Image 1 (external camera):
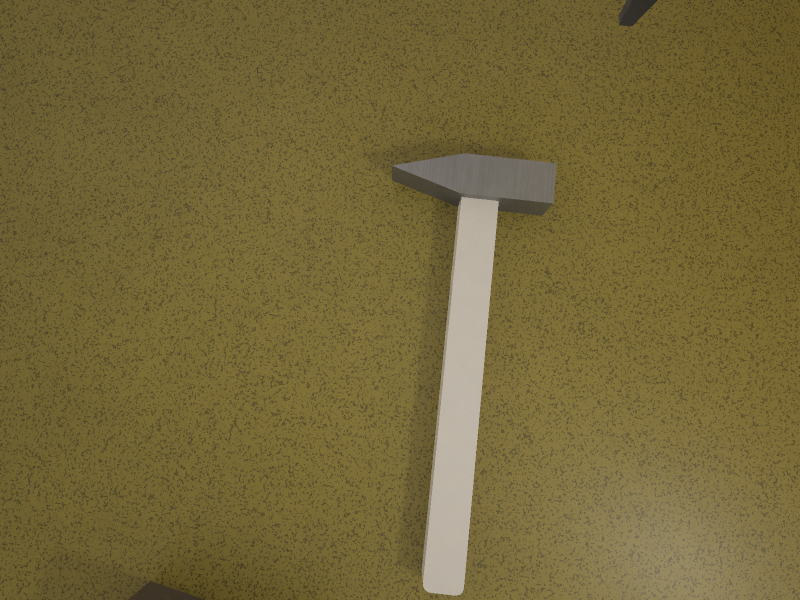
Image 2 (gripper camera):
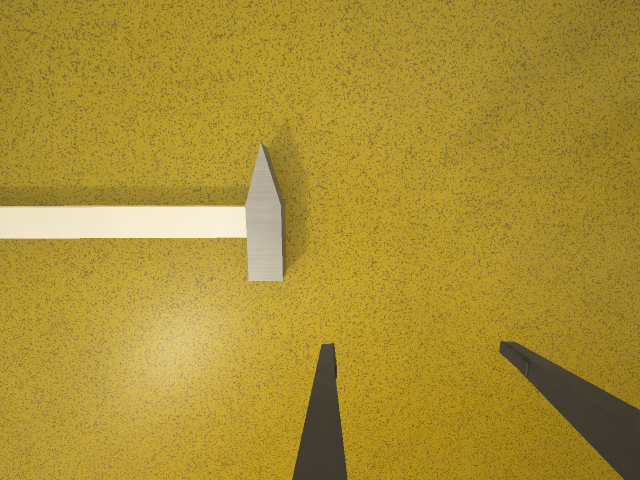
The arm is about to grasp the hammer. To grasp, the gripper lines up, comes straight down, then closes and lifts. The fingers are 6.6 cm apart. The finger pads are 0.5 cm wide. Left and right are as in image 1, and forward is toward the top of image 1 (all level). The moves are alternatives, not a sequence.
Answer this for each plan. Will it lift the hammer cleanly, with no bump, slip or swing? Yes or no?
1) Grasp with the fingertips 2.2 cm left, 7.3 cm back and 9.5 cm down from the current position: Yes
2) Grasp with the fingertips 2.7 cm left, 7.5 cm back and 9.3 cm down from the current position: Yes
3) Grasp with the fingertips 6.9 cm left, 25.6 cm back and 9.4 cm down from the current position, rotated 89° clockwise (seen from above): No
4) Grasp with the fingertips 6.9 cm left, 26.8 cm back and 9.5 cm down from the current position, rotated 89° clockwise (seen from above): No
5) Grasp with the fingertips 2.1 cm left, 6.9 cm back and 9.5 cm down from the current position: Yes
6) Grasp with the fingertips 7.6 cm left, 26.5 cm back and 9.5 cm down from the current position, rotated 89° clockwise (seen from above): No
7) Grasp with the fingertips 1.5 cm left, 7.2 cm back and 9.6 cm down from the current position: Yes
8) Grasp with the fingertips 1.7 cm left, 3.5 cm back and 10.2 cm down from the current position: No
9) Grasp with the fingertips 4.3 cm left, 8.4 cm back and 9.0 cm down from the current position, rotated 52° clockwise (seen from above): No
